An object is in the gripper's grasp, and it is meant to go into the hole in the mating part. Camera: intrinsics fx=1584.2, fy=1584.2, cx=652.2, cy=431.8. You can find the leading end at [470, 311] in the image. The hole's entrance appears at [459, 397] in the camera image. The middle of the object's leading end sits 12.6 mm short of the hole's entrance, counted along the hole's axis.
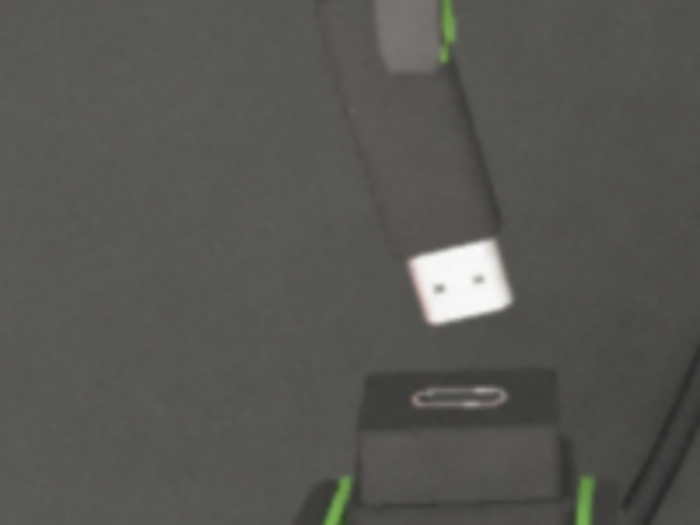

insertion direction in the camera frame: [0.00, 0.89, 0.46]
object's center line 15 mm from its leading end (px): [422, 159]
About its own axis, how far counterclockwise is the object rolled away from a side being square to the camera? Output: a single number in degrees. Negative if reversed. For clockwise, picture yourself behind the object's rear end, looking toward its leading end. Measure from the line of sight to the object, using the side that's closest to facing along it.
-11
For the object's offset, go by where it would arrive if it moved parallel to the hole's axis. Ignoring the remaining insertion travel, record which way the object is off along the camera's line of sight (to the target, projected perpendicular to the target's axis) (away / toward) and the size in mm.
Toward, 8 mm
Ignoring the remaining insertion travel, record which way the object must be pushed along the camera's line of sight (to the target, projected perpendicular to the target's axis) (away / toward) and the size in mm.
Away, 8 mm
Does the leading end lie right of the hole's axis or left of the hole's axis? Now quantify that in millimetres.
2 mm right
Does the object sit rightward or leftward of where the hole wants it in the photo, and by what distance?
Rightward, 2 mm
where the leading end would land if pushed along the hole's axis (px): [476, 432]
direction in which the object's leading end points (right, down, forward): [0.23, 0.86, 0.46]
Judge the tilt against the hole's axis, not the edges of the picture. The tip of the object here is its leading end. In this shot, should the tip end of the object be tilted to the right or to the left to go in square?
It should be tilted to the left.
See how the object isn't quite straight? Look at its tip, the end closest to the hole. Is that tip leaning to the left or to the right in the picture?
Right
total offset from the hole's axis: 8 mm
